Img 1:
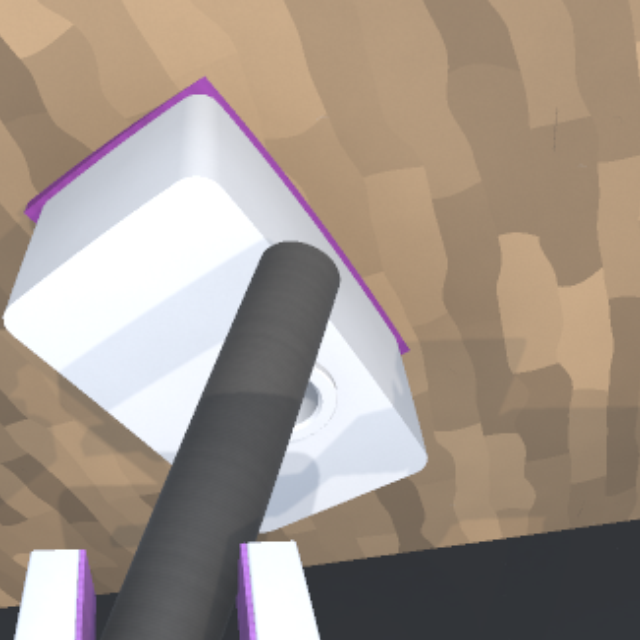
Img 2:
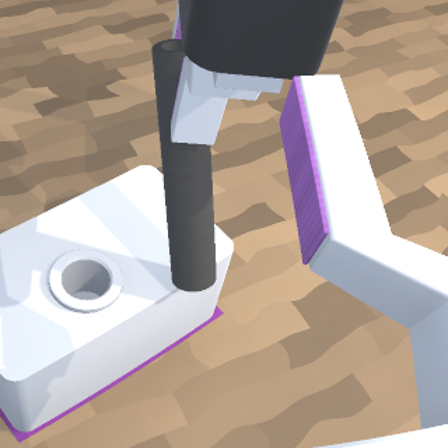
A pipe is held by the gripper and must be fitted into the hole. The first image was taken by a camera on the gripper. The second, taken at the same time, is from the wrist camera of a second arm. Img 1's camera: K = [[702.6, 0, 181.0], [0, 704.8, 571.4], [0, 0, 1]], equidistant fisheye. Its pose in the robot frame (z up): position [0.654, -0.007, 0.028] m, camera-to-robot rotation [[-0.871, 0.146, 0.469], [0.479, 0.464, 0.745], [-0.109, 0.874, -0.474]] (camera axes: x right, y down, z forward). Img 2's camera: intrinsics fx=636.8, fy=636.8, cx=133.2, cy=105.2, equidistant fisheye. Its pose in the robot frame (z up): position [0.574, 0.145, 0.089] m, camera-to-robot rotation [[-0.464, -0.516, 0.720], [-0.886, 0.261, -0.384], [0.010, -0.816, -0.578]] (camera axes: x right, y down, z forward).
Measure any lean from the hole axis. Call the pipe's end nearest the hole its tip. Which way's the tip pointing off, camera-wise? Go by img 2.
Toward the camera.
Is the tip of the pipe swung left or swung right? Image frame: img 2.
It's swung right.
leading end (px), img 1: (299, 273)
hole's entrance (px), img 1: (280, 404)
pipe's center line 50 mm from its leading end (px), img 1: (209, 511)
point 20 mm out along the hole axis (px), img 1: (287, 476)
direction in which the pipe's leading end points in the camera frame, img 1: [0.33, -0.88, 0.35]
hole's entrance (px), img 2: (85, 277)
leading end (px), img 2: (194, 278)
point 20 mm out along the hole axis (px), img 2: (86, 240)
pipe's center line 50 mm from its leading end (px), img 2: (185, 140)
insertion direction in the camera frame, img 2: [-0.07, 0.76, 0.64]
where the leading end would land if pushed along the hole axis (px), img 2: (192, 282)
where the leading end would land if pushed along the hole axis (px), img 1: (298, 265)
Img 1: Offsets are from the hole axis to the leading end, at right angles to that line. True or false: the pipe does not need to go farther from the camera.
False
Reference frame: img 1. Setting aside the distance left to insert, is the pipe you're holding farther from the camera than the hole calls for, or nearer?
Nearer
